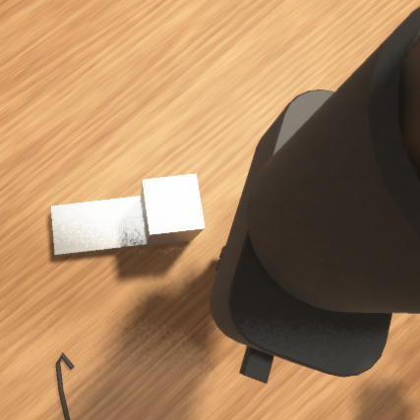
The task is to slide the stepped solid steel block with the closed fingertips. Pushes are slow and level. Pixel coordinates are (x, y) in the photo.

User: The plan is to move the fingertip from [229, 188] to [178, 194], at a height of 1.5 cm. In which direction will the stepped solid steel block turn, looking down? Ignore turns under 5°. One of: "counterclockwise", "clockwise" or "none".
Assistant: counterclockwise
